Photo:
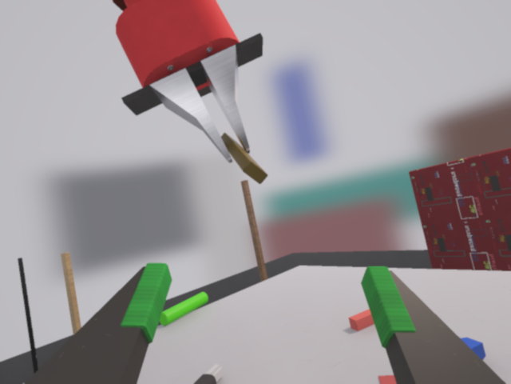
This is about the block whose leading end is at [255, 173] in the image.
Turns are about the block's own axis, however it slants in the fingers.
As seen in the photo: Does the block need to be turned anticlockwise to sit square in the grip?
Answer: no
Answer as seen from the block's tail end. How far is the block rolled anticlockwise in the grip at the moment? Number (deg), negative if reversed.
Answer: -25
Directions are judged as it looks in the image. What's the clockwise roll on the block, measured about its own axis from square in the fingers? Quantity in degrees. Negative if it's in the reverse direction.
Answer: -25
